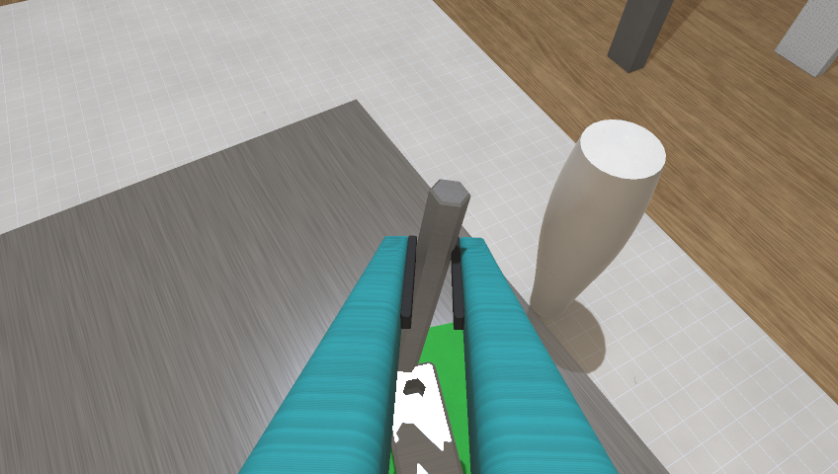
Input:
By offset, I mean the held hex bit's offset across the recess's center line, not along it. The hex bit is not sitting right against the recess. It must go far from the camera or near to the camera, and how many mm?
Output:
Far from the camera, by 5.6 mm.
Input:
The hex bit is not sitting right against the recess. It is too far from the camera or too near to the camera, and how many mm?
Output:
Too near to the camera, by 5.6 mm.
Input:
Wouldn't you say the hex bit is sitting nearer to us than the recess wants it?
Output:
Yes
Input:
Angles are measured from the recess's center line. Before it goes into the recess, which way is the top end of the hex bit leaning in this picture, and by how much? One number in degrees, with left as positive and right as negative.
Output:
-8°
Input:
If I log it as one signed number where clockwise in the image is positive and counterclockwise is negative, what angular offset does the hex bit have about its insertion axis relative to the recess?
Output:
15°
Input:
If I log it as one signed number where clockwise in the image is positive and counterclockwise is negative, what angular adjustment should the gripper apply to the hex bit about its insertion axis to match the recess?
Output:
-15°
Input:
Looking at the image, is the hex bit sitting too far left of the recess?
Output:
Yes
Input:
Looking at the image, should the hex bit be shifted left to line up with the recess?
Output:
No
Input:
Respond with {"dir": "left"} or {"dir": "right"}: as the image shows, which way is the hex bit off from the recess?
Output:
{"dir": "left"}
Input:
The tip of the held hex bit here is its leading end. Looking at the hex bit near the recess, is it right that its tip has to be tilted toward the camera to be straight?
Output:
No
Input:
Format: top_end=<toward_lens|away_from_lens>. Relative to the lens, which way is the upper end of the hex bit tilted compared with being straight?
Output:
top_end=away_from_lens
